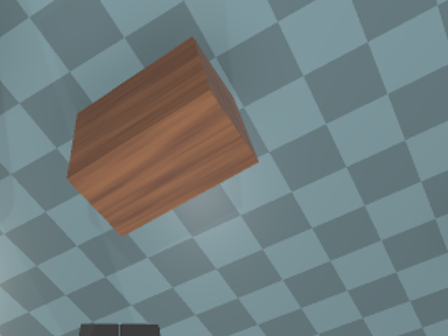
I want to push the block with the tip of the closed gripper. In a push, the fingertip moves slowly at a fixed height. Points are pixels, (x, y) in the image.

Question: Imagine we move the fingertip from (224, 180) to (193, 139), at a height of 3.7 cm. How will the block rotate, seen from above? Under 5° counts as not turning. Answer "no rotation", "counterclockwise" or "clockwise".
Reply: counterclockwise
